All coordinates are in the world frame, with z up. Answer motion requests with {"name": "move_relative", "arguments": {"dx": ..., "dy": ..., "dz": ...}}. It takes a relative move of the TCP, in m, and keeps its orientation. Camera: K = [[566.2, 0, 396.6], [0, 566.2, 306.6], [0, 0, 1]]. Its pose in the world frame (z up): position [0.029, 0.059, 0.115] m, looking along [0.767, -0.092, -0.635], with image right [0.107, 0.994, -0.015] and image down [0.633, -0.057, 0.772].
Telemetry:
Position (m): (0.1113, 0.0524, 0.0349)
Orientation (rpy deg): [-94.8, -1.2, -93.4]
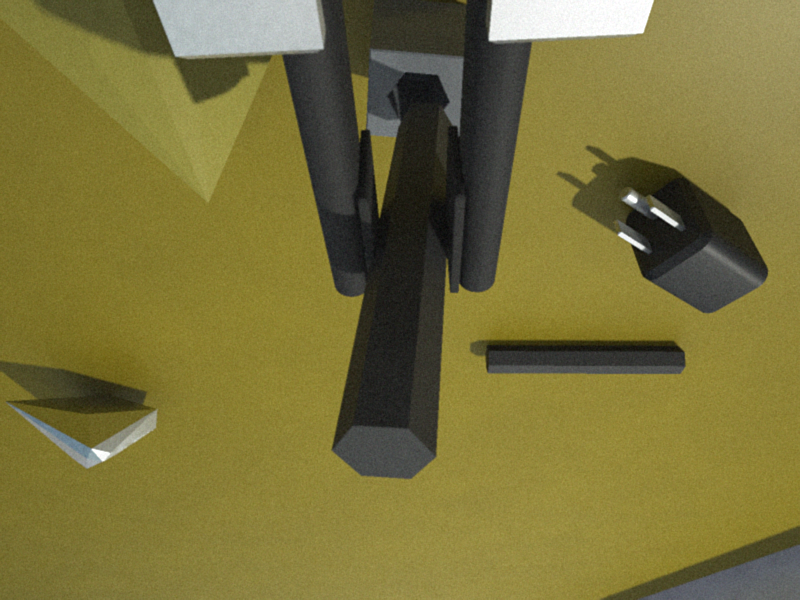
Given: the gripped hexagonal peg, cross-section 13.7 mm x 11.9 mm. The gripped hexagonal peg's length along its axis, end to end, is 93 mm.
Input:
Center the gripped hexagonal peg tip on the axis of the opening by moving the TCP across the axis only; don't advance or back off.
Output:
{"name": "move_relative", "arguments": {"dx": -0.0023, "dy": -0.0016, "dz": 0.0000}}
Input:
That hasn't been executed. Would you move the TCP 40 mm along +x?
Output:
{"name": "move_relative", "arguments": {"dx": 0.0400, "dy": 0.0000, "dz": 0.0000}}
